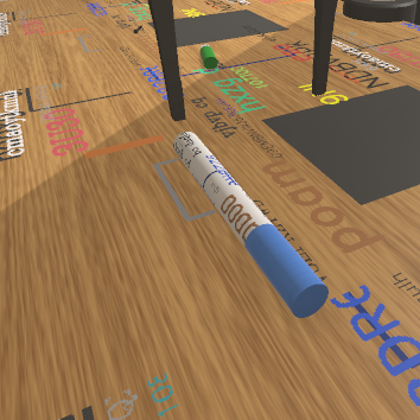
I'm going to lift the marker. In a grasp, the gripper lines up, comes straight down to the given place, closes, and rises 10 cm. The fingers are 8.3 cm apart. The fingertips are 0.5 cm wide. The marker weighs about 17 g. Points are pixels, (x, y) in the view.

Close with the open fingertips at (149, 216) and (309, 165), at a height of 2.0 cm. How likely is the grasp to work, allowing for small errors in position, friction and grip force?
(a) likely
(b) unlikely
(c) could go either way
b
